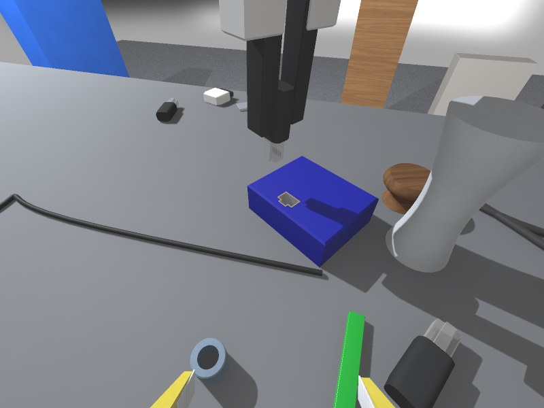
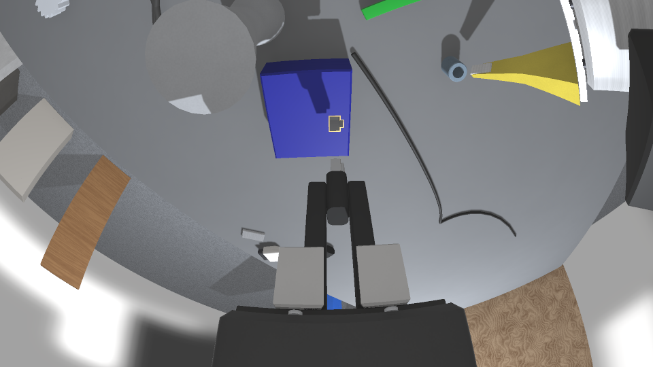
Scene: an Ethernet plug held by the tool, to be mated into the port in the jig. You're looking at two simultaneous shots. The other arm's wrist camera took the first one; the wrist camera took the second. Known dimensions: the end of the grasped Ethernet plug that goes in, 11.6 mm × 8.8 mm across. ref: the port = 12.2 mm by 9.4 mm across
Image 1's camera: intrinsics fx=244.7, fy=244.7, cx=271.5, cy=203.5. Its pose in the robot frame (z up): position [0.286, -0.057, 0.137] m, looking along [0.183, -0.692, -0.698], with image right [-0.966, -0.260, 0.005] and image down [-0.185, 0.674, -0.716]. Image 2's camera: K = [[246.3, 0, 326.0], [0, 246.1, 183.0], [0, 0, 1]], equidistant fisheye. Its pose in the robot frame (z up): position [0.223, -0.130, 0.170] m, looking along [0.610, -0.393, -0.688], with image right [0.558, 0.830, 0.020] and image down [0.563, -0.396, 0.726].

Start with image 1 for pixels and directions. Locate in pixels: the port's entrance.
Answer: [288, 199]
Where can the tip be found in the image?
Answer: [272, 156]
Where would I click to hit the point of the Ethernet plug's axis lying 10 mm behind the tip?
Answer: [273, 143]
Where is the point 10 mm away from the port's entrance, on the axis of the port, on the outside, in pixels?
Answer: [289, 188]
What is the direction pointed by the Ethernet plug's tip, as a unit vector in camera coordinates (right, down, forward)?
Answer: [-0.06, 0.68, 0.73]
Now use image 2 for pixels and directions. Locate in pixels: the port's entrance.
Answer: [334, 123]
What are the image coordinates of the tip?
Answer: [335, 165]
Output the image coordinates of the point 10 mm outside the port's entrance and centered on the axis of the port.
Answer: [335, 131]
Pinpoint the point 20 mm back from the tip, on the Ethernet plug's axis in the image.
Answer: [336, 186]
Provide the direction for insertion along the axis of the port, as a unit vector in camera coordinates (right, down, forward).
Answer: [-0.02, -0.73, 0.69]
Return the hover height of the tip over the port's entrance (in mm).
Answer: 25.1
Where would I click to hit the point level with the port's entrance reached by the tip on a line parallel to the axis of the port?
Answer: [333, 142]
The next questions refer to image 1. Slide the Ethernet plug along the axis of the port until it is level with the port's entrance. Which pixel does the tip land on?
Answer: [272, 186]
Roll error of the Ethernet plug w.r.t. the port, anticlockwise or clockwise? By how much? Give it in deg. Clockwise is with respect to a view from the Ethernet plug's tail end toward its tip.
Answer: 0°
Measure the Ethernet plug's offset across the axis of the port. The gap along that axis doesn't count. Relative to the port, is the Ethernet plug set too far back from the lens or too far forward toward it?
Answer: Too far back from the lens, 12.2 mm.
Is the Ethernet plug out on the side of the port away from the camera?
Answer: Yes
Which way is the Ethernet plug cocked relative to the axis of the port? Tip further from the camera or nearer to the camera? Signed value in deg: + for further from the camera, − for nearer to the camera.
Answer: 2
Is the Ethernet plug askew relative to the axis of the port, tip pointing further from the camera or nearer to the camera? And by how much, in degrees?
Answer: 2° further
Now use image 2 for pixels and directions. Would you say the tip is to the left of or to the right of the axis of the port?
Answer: Left
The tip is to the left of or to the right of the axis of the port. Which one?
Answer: Left
